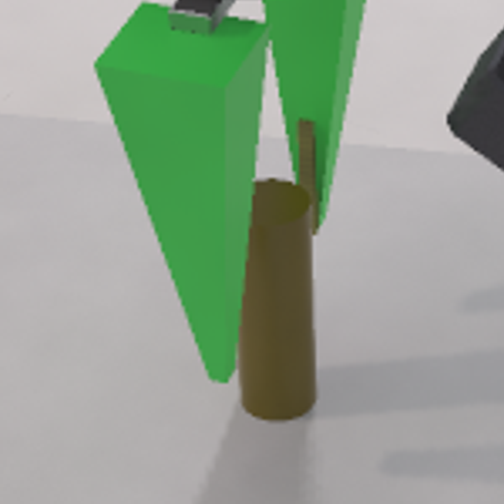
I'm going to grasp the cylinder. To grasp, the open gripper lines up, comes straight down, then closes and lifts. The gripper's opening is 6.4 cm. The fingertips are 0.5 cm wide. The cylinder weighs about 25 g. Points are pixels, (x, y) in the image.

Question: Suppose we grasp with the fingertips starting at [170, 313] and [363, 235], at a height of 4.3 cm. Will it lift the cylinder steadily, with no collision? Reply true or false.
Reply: true
